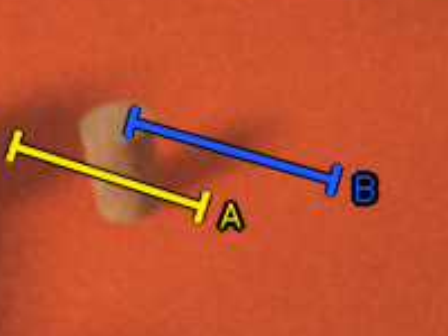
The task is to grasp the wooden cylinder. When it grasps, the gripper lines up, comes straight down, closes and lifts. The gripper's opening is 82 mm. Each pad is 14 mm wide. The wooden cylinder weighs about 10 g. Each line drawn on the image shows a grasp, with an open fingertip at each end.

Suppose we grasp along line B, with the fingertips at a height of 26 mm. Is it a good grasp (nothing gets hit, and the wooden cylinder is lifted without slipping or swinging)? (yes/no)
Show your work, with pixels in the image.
Open fingertips: (131, 121) and (333, 180)
Way in: a finger hits the wooden cylinder at (115, 110).
Answer: no
